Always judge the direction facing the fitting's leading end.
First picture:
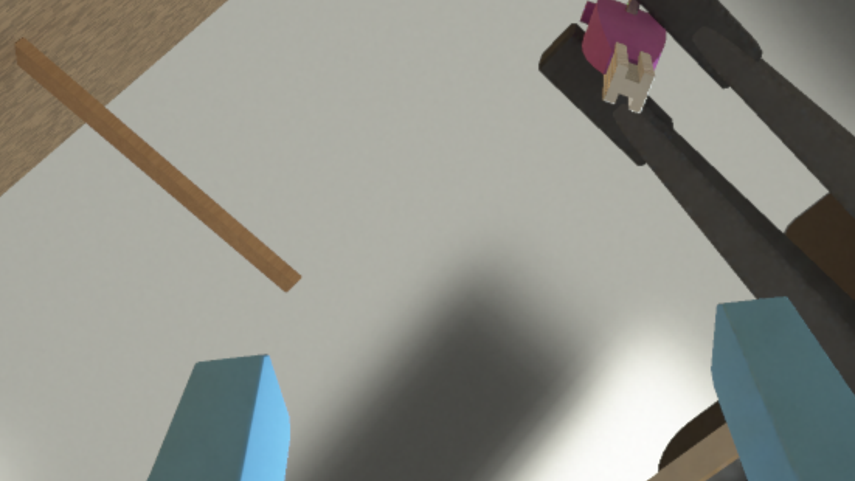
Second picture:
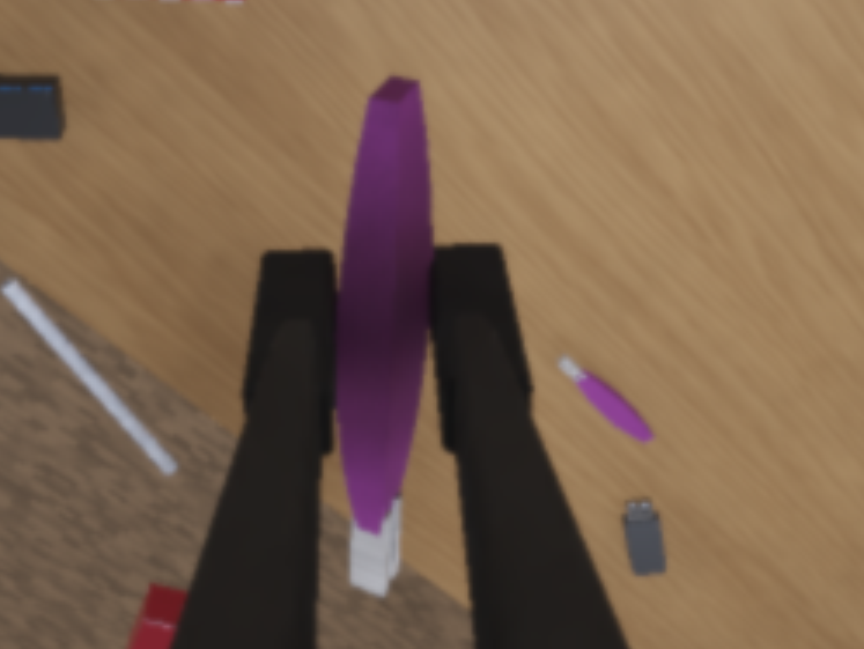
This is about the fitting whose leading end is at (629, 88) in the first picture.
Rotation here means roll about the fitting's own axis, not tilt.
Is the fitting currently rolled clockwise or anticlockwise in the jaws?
anticlockwise
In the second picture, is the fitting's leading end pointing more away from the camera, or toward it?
away
